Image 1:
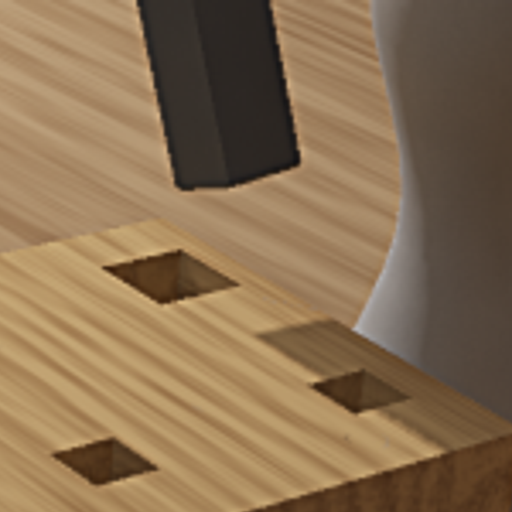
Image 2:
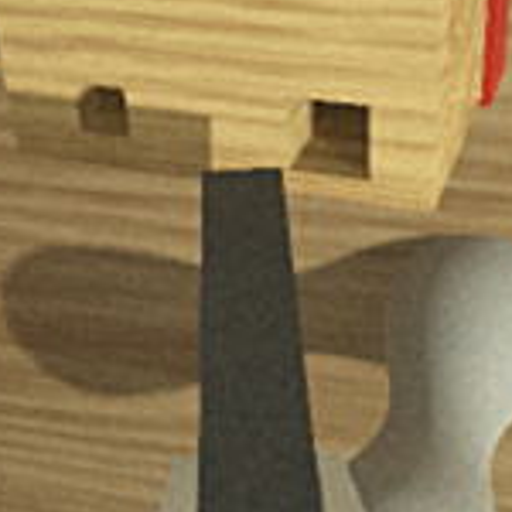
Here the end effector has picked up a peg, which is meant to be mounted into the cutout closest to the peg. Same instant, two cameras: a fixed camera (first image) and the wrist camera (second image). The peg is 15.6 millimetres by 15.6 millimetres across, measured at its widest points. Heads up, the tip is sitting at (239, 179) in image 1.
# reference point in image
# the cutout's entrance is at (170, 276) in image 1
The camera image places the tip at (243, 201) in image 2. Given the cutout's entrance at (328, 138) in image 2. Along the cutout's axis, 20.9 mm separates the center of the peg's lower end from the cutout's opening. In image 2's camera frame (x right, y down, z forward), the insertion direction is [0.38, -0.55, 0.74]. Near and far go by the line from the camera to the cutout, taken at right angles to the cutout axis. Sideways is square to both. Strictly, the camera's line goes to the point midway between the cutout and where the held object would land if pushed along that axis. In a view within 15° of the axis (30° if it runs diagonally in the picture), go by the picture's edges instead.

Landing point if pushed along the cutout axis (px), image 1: (229, 295)
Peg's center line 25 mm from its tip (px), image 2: (247, 268)
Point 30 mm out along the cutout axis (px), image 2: (282, 216)
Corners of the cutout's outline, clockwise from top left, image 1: (99, 267), (180, 249), (241, 285), (160, 305)
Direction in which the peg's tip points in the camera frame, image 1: [0.21, 0.90, 0.37]
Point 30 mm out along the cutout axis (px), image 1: (183, 108)
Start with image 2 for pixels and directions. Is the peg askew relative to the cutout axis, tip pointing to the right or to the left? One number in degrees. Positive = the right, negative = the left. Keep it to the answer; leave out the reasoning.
-17
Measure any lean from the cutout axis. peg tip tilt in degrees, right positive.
-17
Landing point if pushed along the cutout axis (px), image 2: (277, 149)
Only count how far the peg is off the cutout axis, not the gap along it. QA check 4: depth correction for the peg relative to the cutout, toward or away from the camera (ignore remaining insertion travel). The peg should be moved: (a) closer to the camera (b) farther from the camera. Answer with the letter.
a
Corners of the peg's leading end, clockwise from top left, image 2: (205, 172), (278, 168), (280, 230), (210, 234)
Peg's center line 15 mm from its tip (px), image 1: (220, 88)
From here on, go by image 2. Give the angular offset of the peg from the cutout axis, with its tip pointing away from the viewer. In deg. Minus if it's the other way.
14
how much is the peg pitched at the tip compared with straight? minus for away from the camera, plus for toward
-14°
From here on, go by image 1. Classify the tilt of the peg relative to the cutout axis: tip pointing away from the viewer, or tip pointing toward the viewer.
Toward
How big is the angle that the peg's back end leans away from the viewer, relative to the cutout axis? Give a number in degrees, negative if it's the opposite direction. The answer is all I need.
14
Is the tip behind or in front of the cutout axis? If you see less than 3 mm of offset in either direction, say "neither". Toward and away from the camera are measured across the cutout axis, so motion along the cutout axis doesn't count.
In front
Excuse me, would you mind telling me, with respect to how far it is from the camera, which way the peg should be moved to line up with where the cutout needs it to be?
Farther from the camera
